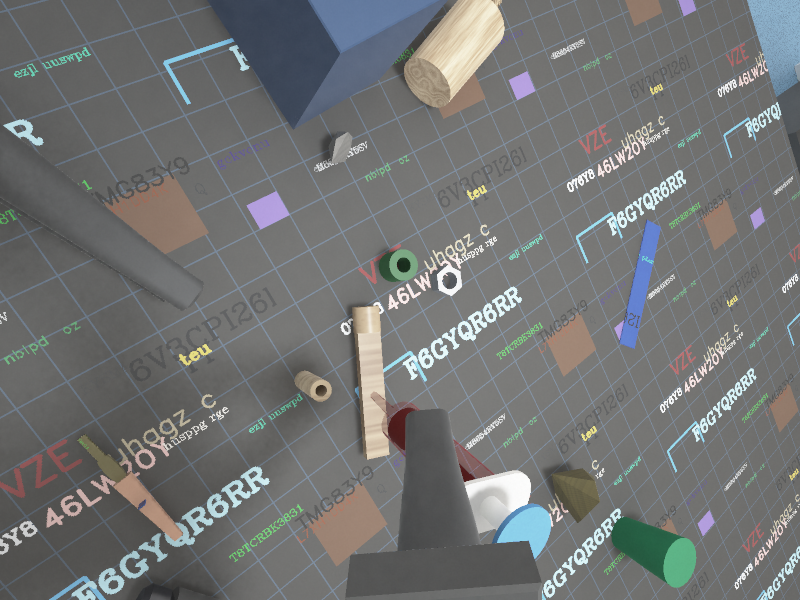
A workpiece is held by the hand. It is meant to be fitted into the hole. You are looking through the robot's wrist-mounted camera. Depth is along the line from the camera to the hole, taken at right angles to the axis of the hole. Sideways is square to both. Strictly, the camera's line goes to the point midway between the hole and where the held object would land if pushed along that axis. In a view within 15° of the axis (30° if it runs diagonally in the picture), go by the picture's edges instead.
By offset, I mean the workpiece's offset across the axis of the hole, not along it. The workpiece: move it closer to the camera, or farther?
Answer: Closer
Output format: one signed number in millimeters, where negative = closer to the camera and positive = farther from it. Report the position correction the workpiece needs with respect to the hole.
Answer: -12.1
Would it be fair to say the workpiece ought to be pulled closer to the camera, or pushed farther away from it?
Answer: pulled
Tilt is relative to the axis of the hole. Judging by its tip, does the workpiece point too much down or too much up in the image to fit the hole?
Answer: up
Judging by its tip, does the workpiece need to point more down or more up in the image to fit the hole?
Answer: down
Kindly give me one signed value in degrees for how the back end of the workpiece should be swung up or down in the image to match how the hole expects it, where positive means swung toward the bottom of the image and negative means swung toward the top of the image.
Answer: -10°
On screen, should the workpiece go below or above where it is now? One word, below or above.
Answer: below
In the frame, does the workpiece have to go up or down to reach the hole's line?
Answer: It has to go down in the frame.
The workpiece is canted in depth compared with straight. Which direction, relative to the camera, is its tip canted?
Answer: Toward the camera
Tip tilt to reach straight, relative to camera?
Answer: 12° away from the camera.
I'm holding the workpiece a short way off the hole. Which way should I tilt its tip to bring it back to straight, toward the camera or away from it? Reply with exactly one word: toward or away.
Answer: away
